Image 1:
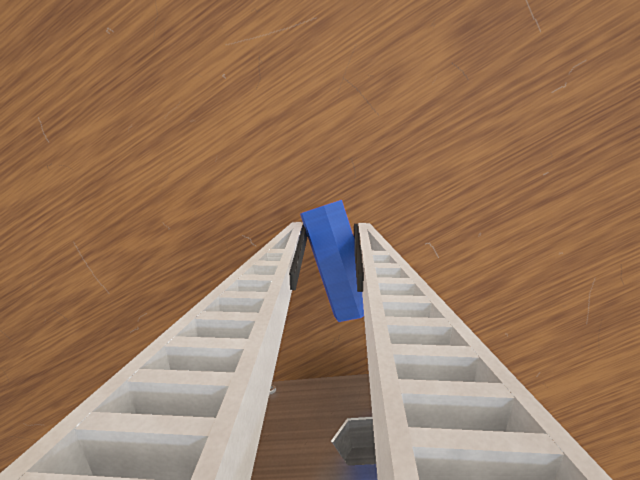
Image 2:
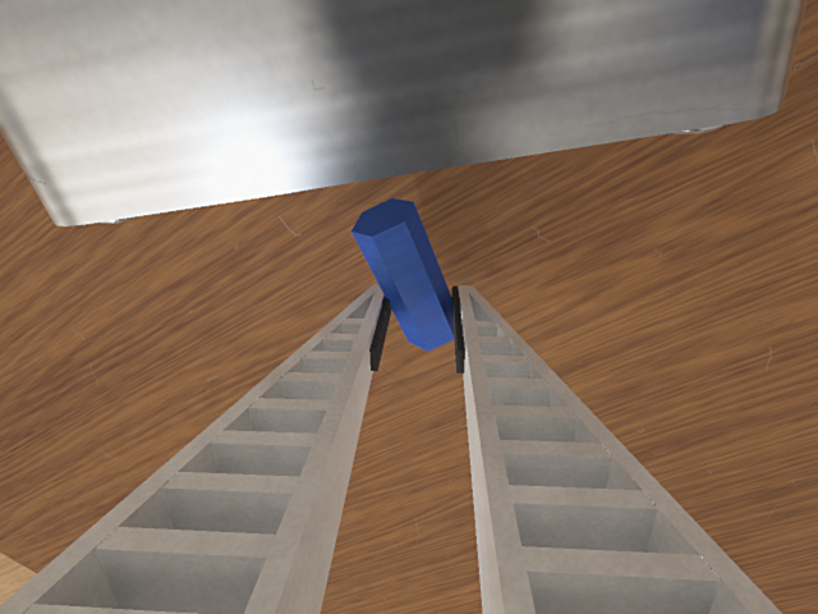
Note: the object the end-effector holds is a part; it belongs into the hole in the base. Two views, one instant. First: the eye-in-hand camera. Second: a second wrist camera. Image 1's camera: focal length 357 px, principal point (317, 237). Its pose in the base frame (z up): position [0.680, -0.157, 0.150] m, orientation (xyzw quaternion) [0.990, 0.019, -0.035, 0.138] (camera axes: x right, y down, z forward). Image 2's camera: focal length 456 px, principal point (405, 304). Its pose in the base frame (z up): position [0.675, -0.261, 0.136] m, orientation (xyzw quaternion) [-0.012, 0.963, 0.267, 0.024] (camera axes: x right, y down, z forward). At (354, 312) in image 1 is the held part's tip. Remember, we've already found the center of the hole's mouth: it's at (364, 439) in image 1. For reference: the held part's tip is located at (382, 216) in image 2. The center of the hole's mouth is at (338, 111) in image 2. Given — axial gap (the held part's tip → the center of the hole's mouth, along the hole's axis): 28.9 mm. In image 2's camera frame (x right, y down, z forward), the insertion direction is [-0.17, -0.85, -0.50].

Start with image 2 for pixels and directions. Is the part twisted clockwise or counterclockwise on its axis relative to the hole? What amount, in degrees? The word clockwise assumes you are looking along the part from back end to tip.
15° clockwise

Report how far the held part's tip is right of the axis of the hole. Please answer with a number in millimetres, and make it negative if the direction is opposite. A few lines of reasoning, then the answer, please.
Tip at (382, 216), hole at (338, 111)
Gap along the axis ≈ 28.9 mm
Pushed straight in, it lands at (356, 91)
Its miss has a component of 21.7 px right
Scale that way ≈ 5.24 px/mm
Offset = 21.7 / 5.24 = 4.1 mm
Final answer: 4.1

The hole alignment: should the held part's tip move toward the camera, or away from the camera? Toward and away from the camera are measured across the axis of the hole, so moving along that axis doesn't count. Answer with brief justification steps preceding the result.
Image 2: tip at (382, 216), hole at (338, 111)
Image 1: tip at (354, 312), hole at (364, 439)
Let g be the gap along the axis, d the offset away from image 2's camera, and s the offset to the right in image 2
s ≈ 4.1 mm
In image 2 it looks 25.6 mm out along the axis: 0.99 g - 0.11 d = 25.6
In image 1 it looks 41.7 mm out along the axis: 0.71 g + 0.68 d + 0.17 s = 41.7
Solving: g = 29.2 mm, d = 29.8 mm
Final answer: Toward

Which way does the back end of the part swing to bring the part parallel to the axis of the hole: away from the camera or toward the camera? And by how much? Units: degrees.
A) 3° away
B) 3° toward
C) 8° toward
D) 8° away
C

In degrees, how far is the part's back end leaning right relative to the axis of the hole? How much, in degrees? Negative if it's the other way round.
12

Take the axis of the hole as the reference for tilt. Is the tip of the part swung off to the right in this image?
No.
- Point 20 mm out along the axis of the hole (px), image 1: (356, 386)
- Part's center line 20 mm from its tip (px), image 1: (338, 262)
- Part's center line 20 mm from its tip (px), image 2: (409, 276)
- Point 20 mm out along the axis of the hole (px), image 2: (364, 226)
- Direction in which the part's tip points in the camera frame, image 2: [-0.35, -0.72, -0.60]
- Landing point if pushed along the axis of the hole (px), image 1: (363, 377)

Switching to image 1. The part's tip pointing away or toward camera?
toward

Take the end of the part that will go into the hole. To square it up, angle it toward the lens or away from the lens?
Away from the lens
